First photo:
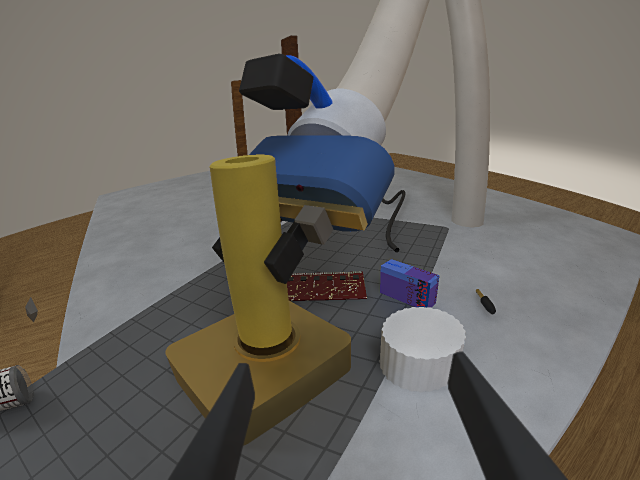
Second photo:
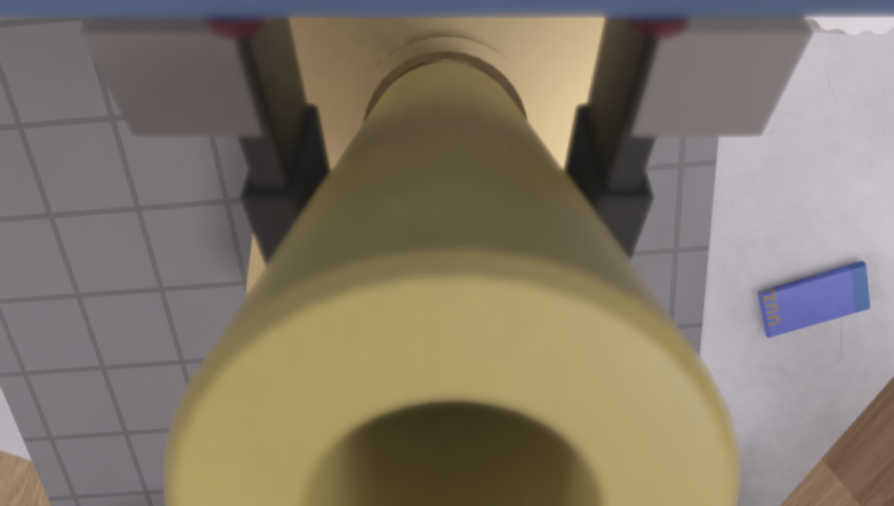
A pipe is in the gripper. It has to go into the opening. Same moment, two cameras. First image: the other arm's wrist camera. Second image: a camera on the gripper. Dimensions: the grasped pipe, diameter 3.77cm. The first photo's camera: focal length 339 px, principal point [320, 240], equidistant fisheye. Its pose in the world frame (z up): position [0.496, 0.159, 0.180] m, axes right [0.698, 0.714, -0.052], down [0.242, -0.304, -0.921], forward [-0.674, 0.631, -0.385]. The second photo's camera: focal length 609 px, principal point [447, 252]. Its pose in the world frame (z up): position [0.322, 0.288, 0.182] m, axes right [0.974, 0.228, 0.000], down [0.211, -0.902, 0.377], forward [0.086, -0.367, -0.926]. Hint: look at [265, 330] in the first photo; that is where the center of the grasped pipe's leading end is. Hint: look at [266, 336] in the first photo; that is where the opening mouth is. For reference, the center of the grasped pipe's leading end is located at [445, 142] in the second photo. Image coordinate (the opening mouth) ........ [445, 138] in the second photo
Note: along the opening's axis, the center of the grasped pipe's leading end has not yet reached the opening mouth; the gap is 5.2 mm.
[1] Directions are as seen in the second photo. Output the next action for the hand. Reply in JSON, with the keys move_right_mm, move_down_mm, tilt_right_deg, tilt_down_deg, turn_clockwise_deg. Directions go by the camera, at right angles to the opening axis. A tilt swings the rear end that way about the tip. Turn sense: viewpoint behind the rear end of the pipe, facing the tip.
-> {"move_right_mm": 0.0, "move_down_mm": -0.1, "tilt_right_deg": 0, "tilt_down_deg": 0, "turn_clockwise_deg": 0}

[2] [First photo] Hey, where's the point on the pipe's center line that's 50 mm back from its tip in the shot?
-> [255, 267]

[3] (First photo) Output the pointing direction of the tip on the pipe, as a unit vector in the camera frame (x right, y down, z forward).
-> [0.05, 0.92, 0.39]

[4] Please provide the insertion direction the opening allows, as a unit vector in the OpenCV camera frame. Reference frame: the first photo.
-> [0.05, 0.92, 0.39]

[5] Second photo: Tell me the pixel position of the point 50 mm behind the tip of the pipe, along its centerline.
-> [446, 205]

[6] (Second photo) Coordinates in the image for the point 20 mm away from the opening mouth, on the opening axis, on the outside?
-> [445, 156]

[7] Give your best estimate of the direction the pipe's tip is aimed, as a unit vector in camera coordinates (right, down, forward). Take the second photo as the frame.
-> [-0.01, -0.38, 0.93]

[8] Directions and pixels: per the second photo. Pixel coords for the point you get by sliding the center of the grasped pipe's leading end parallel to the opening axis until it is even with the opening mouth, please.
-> [445, 138]

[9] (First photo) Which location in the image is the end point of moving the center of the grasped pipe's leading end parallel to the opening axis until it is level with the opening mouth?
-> [266, 336]

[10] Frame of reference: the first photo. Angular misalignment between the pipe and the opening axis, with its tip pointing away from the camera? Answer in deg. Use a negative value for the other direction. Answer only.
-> +0.2
